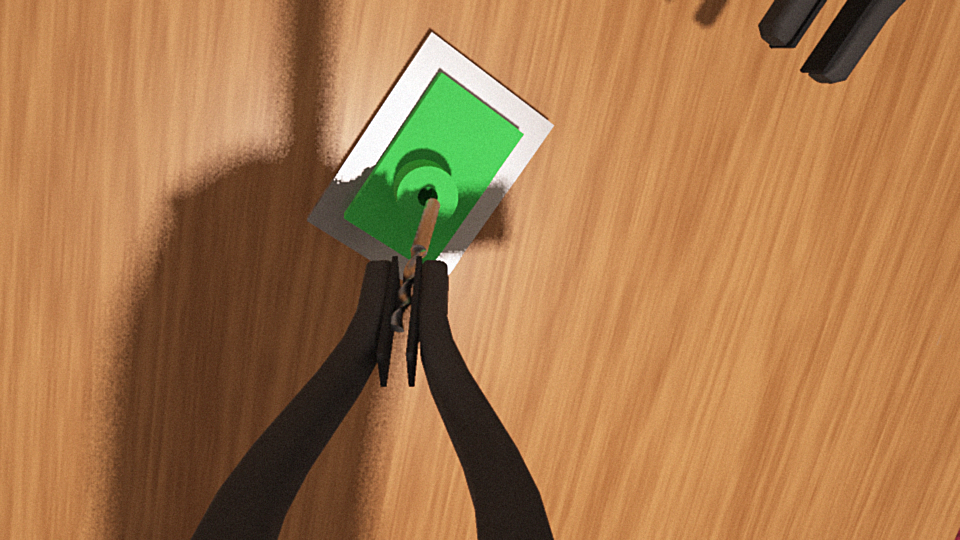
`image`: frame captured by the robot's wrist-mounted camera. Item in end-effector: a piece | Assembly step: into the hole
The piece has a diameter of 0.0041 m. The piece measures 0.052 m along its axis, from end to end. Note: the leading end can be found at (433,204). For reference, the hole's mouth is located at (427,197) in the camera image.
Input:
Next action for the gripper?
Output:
Tilt the piece's tail end 16° to the right and 19° toward the top of the picture, pivoting on its leading end. Then guide it straight in.
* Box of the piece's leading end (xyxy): [427, 198, 439, 209]
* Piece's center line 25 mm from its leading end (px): (417,256)
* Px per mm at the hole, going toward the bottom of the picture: 3.5
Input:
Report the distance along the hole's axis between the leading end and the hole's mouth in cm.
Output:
Hard to tell when looking along the axis: probably 0 to 1.6 cm. A side view would help.
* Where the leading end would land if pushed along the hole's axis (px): (428,197)
